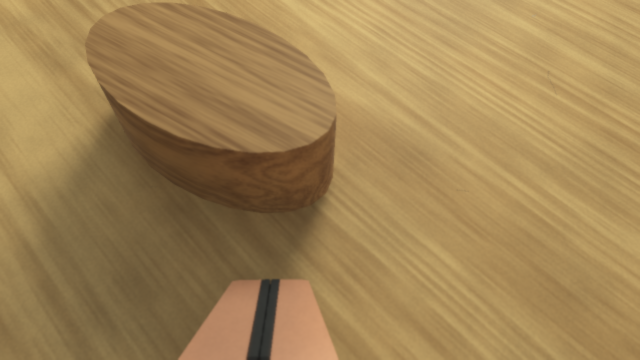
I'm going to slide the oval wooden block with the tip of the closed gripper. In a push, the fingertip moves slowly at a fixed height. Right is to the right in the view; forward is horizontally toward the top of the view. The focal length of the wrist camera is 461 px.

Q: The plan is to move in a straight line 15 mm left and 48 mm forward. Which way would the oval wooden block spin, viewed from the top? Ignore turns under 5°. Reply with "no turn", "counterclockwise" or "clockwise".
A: counterclockwise

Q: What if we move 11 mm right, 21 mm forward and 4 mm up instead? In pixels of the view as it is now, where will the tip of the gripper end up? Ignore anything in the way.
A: [316, 201]
